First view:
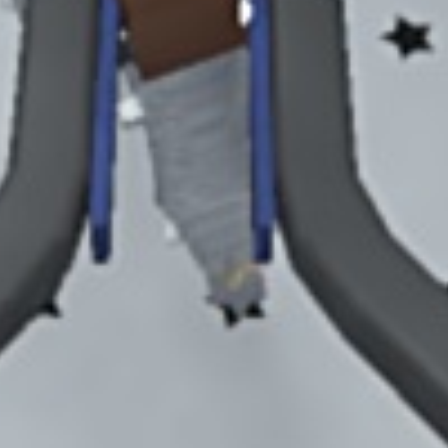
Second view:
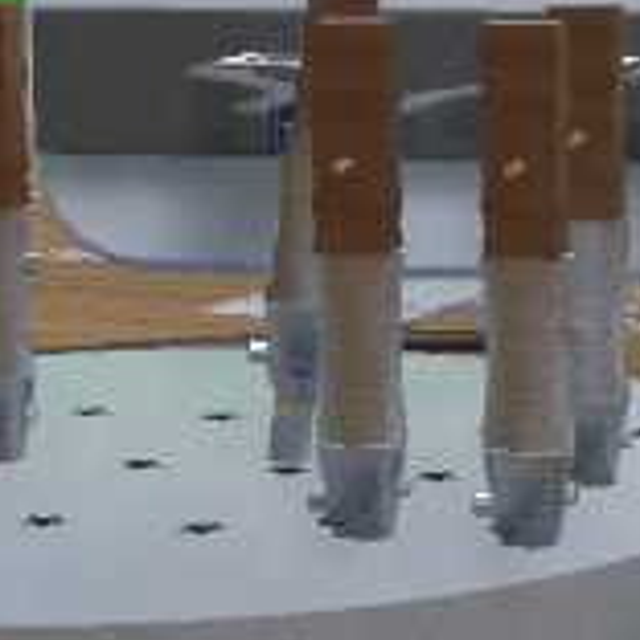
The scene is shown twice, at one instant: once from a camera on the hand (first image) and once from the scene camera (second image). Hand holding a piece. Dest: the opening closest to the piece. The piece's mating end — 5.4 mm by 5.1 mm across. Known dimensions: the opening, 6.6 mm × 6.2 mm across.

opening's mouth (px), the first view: [238, 299]
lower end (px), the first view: [239, 293]
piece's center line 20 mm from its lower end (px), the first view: [216, 185]
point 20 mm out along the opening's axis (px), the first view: [244, 183]
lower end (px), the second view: [285, 460]
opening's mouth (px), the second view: [286, 470]
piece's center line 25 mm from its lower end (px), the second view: [309, 270]
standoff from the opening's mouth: 1.2 mm
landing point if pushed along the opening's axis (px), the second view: [286, 470]
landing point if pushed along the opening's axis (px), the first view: [239, 300]
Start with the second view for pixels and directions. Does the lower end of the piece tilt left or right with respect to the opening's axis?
left
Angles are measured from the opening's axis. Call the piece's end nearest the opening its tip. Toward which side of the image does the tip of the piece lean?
Left
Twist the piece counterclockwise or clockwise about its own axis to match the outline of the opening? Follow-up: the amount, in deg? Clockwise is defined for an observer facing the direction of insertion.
19° clockwise
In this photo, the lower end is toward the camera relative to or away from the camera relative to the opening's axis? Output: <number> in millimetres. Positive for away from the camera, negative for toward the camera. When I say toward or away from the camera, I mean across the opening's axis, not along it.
+0.1
